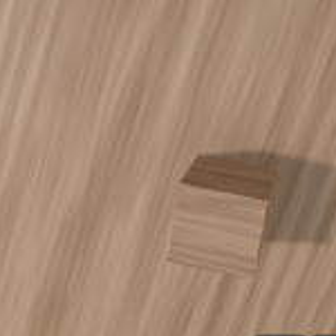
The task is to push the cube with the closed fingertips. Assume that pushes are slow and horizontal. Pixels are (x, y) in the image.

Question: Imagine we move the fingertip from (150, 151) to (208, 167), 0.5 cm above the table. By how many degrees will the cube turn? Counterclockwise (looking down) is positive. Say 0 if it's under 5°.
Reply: -35
